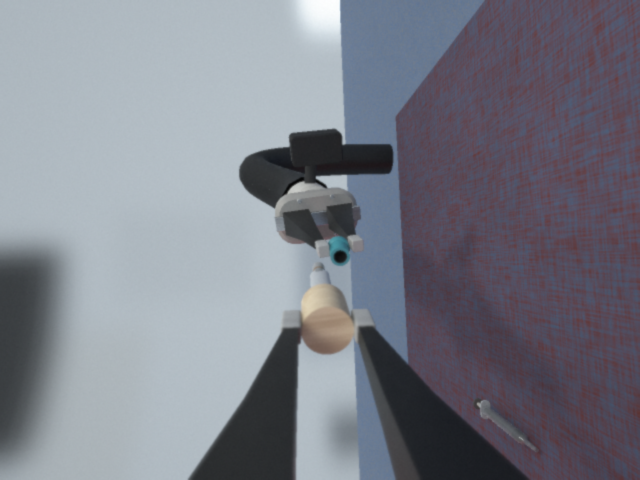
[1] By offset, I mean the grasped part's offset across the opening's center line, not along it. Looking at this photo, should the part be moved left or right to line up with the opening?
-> It should be moved right.

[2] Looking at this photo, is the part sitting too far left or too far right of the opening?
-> It's sitting too far left.

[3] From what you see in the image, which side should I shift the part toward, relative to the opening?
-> The right

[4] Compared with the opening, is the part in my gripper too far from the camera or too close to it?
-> It's too far from the camera.

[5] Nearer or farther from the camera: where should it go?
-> nearer

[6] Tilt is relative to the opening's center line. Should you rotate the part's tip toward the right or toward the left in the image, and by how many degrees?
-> Toward the right, 3°

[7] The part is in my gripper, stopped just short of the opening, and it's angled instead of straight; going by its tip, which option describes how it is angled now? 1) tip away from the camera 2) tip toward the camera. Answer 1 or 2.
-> 1

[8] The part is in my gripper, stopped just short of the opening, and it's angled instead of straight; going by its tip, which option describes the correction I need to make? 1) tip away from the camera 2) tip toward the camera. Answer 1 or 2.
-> 2

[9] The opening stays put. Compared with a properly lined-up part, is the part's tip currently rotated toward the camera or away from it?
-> The tip is rotated 2° away from the camera.
